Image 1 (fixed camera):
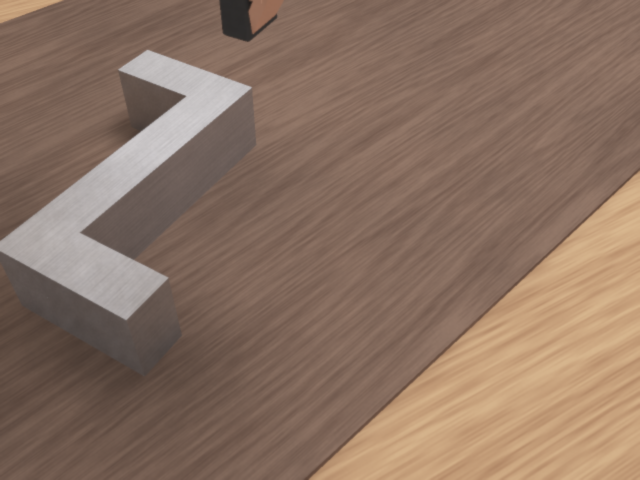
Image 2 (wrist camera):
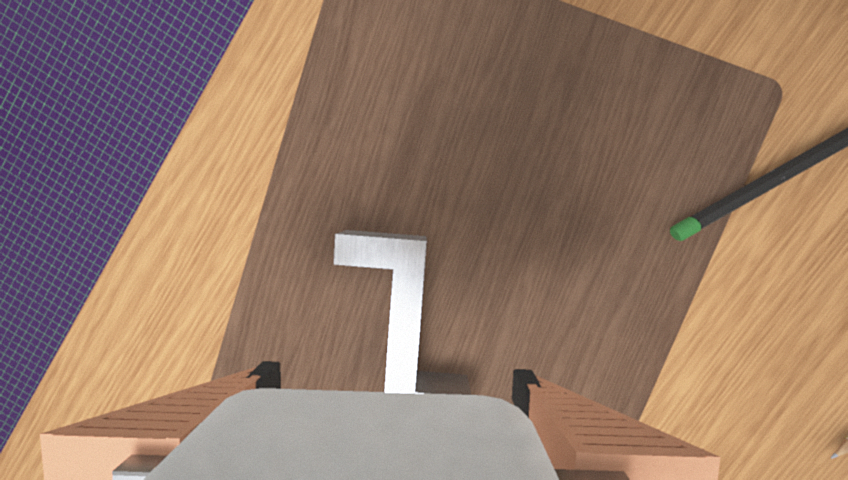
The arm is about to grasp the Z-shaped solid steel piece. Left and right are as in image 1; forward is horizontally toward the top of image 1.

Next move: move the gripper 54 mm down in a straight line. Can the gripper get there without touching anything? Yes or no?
Yes
